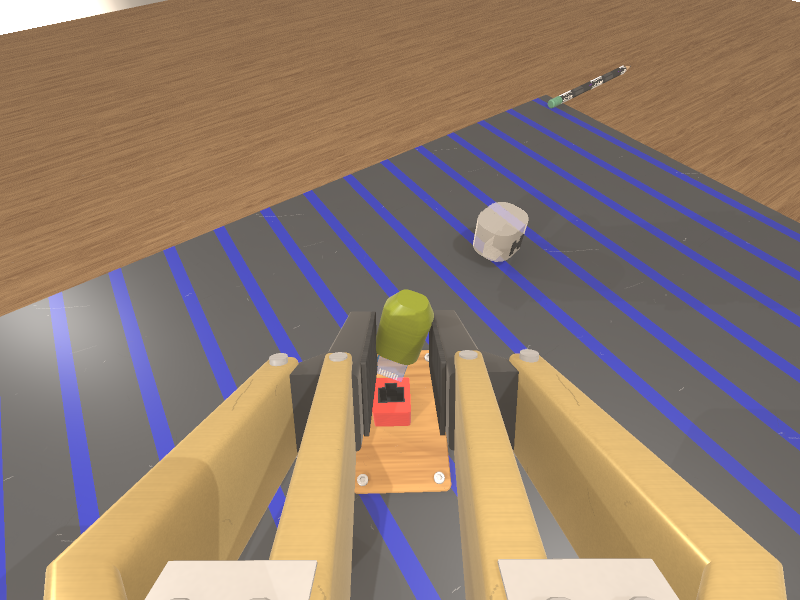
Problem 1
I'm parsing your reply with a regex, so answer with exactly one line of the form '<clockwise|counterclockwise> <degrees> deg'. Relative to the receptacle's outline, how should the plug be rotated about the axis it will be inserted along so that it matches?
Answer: counterclockwise 18.1 deg
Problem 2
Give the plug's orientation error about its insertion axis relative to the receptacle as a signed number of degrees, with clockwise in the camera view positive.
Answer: 18.1°
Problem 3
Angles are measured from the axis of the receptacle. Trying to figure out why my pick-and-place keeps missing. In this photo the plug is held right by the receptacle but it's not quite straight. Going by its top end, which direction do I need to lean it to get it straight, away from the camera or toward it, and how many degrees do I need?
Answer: Toward the camera, 6.6°
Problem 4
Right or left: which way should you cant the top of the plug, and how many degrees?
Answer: Left, 13.2 degrees
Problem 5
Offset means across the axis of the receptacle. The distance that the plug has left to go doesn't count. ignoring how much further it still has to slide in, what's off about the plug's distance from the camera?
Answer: it's too close
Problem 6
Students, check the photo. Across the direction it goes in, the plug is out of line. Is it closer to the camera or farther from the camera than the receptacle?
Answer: Closer
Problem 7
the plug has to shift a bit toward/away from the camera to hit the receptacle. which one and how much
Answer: away, 7.4 mm
